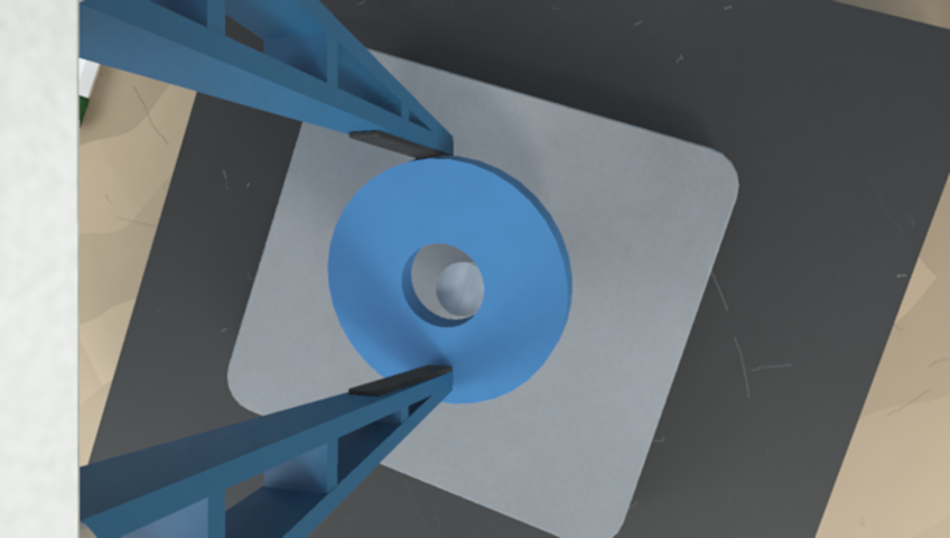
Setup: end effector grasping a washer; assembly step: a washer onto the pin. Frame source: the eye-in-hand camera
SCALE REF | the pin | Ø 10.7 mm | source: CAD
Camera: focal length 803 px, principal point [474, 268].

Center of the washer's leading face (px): [450, 278]
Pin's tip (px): [462, 289]
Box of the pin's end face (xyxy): [436, 262, 488, 316]
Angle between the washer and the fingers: 15°
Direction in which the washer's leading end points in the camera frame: [0.31, -0.26, 0.92]
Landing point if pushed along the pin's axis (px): [461, 278]
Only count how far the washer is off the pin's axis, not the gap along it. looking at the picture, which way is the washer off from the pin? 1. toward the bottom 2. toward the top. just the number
2
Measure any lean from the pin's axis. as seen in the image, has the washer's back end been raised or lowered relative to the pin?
it's been lowered.
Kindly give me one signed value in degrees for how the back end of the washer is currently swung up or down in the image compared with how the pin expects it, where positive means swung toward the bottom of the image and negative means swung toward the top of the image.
+15°
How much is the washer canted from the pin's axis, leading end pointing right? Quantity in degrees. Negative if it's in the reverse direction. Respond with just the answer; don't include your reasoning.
6
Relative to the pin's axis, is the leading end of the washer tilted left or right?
Right
